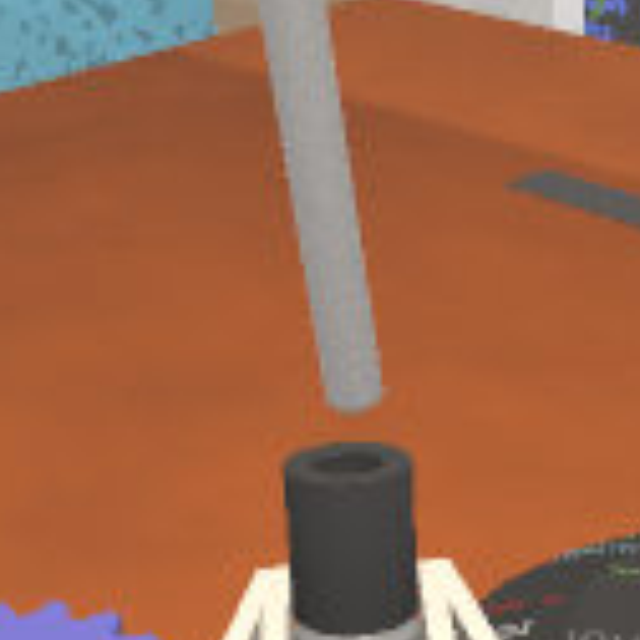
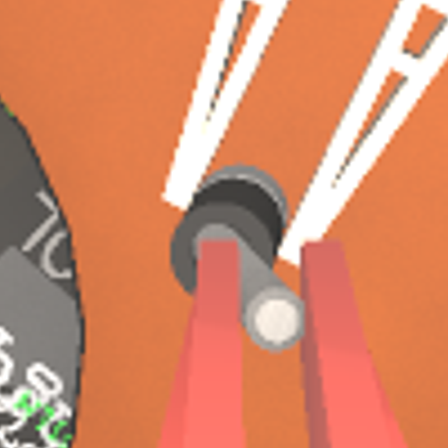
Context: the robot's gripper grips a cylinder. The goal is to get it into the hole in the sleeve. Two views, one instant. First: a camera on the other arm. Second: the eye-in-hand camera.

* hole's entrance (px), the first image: (347, 461)
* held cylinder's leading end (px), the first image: (356, 403)
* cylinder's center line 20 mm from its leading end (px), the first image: (319, 173)
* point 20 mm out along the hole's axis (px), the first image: (334, 227)
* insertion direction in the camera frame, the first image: [0.05, 0.91, 0.42]
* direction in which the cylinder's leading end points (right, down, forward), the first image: [0.15, 0.80, 0.58]
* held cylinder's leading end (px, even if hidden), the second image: (216, 245)
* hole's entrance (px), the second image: (221, 254)
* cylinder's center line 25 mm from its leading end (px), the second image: (235, 269)
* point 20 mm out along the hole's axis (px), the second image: (201, 300)
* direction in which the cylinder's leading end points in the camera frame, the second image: [-0.07, 0.03, 1.00]
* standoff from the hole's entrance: 5.7 mm
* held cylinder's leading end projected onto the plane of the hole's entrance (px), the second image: (221, 233)
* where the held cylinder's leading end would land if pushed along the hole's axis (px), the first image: (359, 468)
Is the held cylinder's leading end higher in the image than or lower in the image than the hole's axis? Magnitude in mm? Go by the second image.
2.3 mm higher
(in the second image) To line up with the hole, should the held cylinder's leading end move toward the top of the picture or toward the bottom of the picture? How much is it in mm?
2.3 mm down
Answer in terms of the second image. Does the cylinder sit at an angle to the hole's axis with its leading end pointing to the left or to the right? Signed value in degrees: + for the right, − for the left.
-10
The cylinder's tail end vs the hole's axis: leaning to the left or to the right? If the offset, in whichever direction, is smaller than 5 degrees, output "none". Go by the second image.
right
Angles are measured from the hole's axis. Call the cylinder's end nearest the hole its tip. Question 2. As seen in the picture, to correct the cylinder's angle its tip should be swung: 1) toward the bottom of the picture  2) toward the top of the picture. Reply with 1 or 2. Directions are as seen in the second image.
2
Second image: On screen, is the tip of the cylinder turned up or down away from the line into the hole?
down
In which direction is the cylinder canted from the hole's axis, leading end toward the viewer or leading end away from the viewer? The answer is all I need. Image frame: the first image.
away
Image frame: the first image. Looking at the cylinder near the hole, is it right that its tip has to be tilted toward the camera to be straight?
Yes
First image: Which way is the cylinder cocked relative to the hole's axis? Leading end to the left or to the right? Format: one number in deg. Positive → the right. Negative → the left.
6
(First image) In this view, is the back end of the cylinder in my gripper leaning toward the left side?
Yes
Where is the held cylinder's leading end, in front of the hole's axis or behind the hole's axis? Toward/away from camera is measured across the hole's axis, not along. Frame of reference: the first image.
in front
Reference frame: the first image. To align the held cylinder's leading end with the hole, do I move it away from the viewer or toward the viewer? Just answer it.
away
